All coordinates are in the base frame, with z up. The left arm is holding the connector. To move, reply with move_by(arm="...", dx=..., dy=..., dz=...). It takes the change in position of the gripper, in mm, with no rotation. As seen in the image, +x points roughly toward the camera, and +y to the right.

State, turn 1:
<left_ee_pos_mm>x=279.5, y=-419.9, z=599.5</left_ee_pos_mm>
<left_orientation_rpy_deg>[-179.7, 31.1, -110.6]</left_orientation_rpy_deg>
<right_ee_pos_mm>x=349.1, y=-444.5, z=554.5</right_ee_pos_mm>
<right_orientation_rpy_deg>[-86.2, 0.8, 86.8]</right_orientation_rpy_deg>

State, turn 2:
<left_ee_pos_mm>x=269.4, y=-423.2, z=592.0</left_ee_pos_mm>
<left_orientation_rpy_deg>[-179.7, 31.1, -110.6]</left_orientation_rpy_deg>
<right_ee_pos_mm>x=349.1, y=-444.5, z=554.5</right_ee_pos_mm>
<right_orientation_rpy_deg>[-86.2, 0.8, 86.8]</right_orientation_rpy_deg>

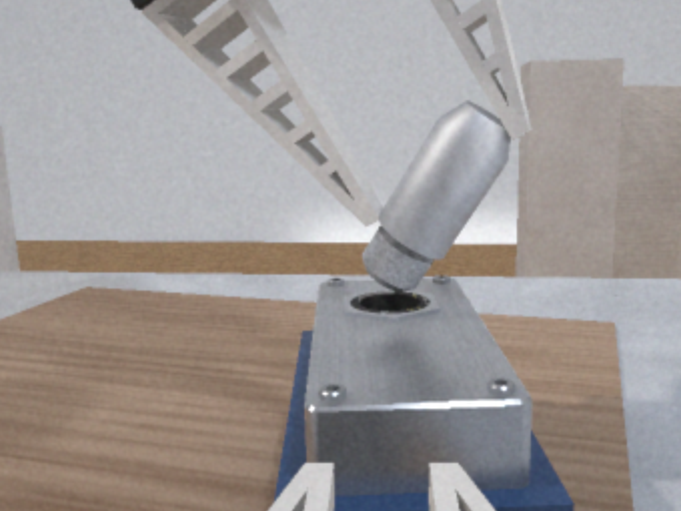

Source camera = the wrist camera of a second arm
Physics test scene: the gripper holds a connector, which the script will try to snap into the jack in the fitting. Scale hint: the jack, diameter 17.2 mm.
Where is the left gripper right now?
x=269.4, y=-423.2, z=592.0
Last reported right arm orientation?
[-86.2, 0.8, 86.8]
